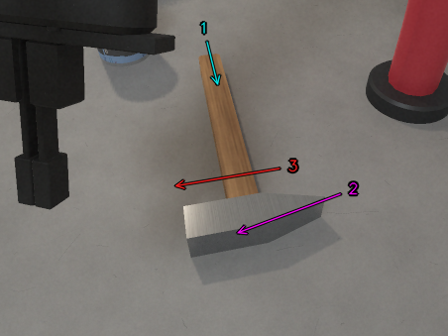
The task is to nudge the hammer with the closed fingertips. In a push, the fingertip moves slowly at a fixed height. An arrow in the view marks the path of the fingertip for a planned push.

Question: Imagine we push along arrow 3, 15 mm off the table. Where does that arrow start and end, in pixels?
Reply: From [279, 168] to [176, 185]

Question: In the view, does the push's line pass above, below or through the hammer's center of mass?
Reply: Above it

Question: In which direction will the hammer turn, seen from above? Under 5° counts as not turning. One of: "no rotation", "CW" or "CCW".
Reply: CCW
